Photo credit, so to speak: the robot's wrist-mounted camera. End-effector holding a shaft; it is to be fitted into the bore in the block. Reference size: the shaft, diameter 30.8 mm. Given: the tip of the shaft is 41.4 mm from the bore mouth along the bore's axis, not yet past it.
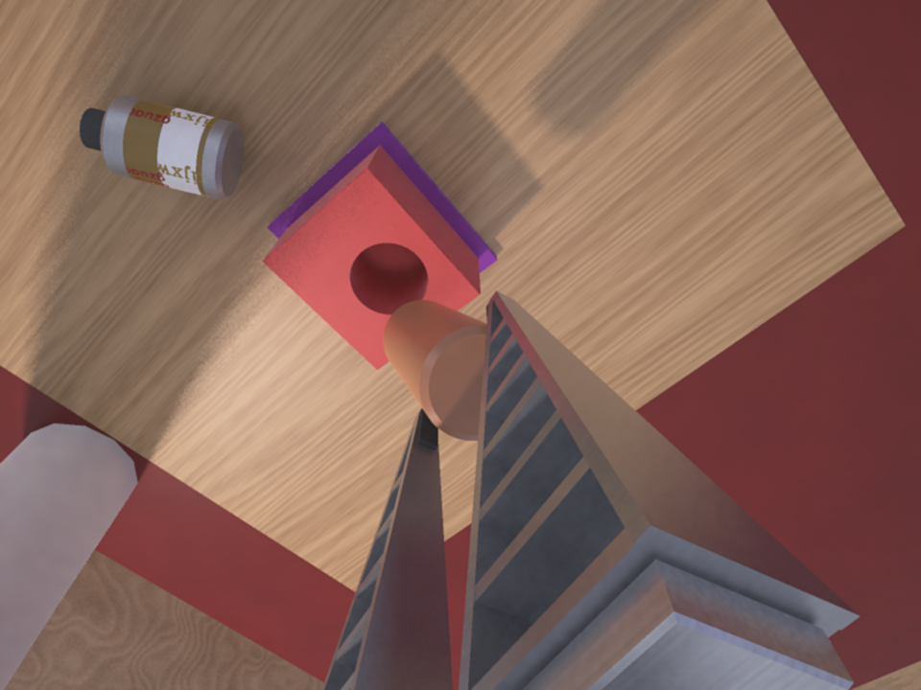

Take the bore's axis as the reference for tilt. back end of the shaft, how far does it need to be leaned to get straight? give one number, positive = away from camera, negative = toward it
+23.1°
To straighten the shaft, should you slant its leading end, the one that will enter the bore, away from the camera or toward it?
toward
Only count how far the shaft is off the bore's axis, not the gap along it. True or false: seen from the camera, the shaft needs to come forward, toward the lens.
True
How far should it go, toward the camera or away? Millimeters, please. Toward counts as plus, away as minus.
+3.2 mm
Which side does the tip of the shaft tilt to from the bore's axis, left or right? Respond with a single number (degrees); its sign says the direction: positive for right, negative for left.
-9.3
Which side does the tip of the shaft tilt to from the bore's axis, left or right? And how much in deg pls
left, 9.3 degrees
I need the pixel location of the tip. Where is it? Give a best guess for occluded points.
(421, 338)
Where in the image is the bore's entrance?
(389, 280)
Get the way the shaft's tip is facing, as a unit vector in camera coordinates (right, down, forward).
[-0.24, -0.15, 0.96]
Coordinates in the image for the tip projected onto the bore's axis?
(377, 323)
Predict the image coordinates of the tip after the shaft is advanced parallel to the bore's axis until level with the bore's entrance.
(426, 293)
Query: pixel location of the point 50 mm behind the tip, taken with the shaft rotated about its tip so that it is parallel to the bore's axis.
(412, 414)
